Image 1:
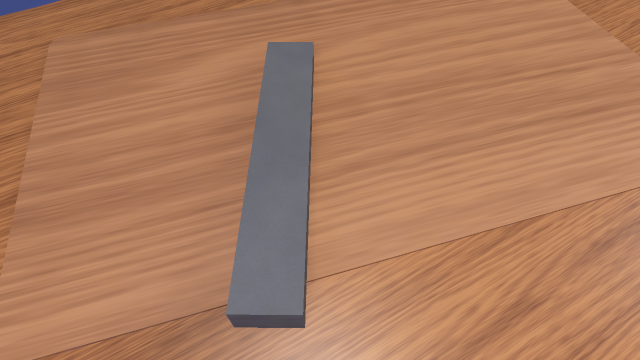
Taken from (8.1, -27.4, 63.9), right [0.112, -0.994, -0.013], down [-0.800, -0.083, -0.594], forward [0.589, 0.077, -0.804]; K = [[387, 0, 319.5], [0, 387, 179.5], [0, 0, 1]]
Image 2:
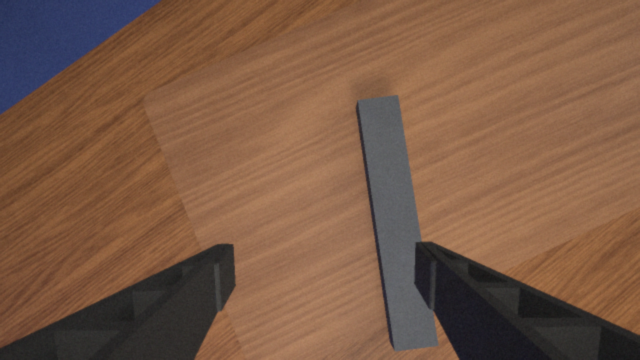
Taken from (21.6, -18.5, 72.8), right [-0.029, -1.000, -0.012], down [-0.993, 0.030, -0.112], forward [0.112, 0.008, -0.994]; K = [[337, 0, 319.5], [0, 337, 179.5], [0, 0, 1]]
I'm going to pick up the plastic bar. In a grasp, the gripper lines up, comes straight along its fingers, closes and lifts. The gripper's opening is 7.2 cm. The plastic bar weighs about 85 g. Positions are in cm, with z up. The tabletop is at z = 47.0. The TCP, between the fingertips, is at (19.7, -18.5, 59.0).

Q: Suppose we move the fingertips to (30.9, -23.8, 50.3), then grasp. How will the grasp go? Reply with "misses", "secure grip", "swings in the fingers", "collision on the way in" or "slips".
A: misses

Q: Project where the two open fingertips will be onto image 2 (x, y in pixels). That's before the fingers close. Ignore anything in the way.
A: (344, 81) and (448, 79)

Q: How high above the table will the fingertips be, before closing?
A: 3.3 cm
